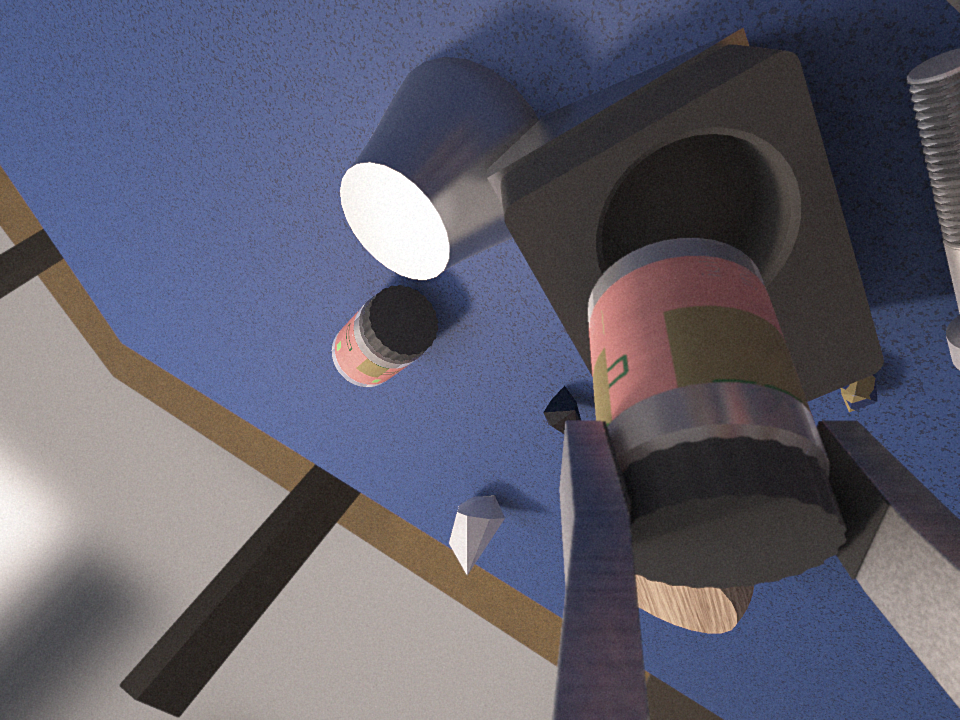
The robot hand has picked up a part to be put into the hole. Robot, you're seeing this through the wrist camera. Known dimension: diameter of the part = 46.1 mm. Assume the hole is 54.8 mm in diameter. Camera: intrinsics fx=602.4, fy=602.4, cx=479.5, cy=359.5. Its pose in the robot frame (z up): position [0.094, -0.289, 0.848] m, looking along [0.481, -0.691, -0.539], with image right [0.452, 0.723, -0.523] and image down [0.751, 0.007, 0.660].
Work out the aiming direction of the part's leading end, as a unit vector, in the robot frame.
[-0.23, -0.41, -0.88]
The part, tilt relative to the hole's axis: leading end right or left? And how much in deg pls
4° right
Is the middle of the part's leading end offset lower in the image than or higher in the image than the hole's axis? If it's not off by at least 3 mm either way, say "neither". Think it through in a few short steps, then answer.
Leading end at (671, 300), hole at (697, 234)
Gap along the axis ≈ 17.6 mm
Pushed straight in, it lands at (655, 276)
Its miss has a component of 43.0 px down in the image
Scale that way ≈ 3.26 px/mm
Offset = 43.0 / 3.26 = 13.2 mm
Answer: Lower
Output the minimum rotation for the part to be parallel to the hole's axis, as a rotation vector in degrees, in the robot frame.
[-12, -13, 9]
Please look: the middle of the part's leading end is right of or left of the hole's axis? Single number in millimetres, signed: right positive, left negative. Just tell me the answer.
-10.1
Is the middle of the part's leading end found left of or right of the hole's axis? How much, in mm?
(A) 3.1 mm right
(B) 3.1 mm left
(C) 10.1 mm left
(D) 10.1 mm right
C
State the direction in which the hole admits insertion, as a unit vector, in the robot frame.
[0.04, -0.60, -0.80]
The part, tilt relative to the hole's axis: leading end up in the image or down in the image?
Up
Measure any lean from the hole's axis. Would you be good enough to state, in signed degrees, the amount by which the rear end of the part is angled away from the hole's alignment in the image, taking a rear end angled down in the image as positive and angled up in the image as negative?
+19°
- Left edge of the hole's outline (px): (603, 234)
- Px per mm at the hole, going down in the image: 3.4
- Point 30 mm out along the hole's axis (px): (734, 272)
